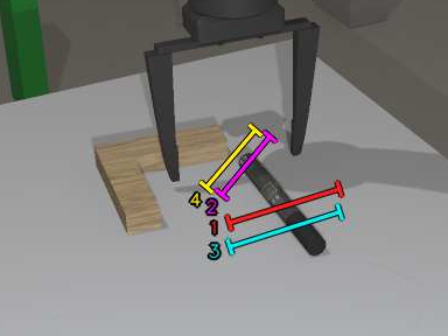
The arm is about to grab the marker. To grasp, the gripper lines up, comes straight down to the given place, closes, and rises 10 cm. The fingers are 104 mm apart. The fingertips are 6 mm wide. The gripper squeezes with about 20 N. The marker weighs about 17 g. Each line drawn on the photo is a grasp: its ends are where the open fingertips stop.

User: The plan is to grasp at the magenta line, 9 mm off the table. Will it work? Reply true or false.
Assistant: false
